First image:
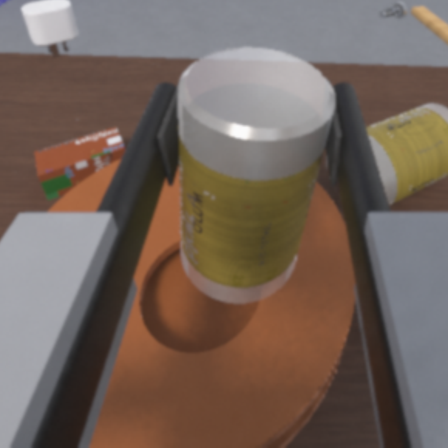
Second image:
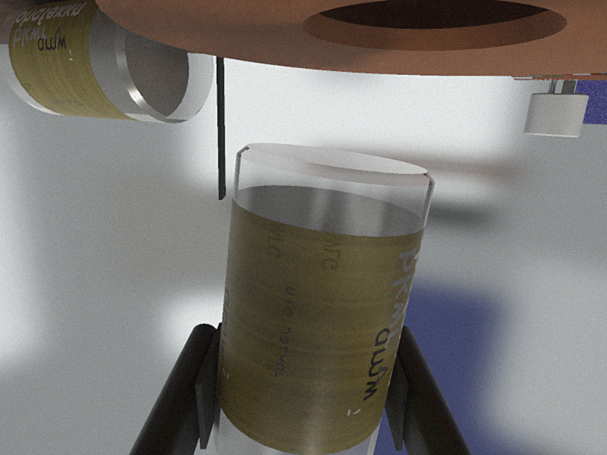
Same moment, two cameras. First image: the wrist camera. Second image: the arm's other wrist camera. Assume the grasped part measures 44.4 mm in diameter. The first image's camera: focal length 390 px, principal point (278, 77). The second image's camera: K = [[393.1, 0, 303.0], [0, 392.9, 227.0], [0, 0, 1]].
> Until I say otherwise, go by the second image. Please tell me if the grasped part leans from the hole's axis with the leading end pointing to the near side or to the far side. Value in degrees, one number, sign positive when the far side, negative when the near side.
1
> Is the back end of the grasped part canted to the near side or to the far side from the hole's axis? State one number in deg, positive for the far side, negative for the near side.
-1
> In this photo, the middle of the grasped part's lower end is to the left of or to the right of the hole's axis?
Left
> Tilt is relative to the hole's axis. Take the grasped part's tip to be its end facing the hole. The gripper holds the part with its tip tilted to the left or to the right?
The tip is tilted to the right.
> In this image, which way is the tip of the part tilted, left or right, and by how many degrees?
Right, 5 degrees
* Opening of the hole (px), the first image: (202, 285)
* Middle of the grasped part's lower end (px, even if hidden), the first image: (239, 247)
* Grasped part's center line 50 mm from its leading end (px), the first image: (250, 152)
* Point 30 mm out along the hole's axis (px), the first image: (196, 241)
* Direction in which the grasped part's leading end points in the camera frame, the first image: [-0.12, 0.84, 0.53]
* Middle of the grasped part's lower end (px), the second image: (336, 156)
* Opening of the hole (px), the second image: (423, 32)
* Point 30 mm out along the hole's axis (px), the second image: (406, 176)
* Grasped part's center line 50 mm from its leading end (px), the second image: (306, 348)
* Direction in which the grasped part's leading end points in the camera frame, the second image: [0.13, -0.95, -0.27]
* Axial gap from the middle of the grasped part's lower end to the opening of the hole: 26.2 mm
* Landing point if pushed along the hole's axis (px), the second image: (344, 28)
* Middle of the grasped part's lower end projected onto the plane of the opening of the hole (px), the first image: (240, 285)
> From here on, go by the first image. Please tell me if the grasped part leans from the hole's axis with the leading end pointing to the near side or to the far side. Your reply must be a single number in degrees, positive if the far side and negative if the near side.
1
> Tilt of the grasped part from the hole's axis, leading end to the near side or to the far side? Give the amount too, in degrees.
Far side, 1°
